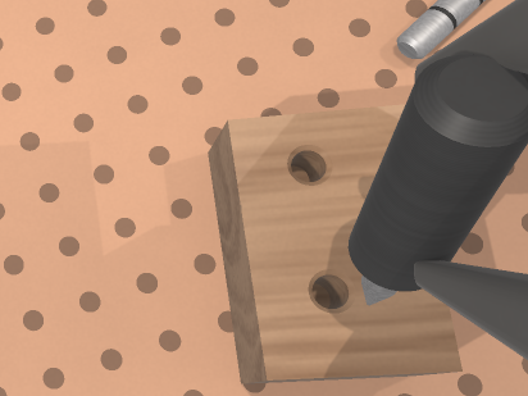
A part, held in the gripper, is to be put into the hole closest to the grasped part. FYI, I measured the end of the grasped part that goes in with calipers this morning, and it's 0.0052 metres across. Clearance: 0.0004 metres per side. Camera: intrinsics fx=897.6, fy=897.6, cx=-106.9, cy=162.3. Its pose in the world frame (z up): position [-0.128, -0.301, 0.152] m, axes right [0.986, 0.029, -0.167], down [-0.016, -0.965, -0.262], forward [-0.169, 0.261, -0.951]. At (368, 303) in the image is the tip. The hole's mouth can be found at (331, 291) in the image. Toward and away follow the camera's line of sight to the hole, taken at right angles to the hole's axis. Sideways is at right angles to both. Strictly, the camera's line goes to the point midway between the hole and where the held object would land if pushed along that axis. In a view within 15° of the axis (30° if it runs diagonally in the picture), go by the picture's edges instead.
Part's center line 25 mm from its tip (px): (406, 231)
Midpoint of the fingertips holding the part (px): (428, 174)
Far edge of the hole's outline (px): (348, 285)
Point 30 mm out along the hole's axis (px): (394, 264)
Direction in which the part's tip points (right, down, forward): [0.22, 0.53, 0.82]
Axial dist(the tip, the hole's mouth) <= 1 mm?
No
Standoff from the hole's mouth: 8 mm
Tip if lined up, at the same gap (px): (346, 285)
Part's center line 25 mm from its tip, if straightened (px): (429, 282)
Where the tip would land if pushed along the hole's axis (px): (353, 308)
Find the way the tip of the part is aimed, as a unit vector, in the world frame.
[0.07, -0.29, -0.95]
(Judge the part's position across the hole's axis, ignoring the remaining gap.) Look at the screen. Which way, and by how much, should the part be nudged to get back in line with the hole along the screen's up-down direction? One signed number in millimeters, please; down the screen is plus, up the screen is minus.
-4 mm
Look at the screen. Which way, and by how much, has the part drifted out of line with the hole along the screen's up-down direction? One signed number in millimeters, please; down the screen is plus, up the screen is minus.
+4 mm
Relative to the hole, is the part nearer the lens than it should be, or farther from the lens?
Farther
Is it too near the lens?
No
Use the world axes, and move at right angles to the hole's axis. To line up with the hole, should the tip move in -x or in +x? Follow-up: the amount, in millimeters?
3 mm -x
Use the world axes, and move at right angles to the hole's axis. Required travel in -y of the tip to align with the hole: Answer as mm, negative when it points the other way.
-3
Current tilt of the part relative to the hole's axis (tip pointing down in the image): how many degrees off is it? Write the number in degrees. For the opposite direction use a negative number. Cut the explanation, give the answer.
17
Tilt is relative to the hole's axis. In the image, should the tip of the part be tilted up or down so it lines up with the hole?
up
